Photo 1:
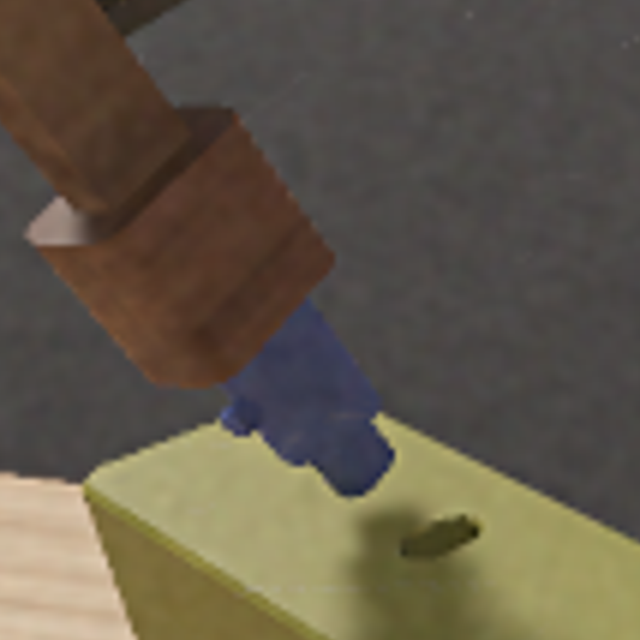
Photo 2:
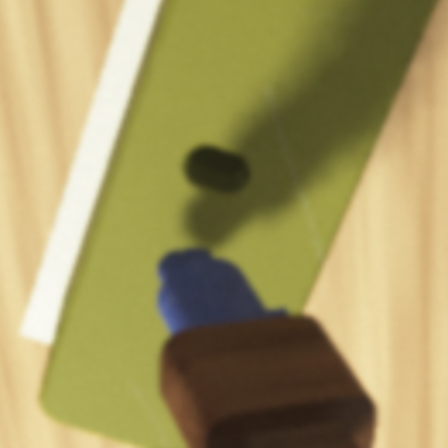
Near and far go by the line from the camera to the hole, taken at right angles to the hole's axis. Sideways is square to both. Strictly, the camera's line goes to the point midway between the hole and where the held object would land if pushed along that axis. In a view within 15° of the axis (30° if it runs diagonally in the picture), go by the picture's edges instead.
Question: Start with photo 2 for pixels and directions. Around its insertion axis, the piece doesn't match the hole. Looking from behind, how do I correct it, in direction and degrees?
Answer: Clockwise by 19°
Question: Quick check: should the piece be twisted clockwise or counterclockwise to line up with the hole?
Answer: clockwise
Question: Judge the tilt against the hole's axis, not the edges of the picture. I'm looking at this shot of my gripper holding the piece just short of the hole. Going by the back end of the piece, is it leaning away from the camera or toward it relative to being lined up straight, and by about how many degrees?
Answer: Away from the camera, 5°
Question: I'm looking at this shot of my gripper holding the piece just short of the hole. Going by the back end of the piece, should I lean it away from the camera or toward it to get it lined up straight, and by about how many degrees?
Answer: Toward the camera, 5°
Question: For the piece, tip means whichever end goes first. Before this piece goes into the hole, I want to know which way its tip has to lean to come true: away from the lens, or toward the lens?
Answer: Away from the lens
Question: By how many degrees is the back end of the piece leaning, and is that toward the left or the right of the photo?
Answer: 19°, toward the right.
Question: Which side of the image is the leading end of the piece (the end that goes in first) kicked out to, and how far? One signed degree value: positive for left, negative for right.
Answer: 19°
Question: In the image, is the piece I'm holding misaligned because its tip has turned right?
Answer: No
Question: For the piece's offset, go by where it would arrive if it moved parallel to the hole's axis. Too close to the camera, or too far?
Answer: Too far.
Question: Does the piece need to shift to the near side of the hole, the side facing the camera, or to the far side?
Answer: near
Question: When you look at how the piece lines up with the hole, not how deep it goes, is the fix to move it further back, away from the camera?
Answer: No
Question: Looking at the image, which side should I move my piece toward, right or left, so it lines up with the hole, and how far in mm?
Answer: Right, 2 mm
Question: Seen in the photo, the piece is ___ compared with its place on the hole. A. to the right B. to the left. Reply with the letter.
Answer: B
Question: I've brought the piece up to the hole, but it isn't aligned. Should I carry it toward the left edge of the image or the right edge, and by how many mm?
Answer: The right edge, 2 mm
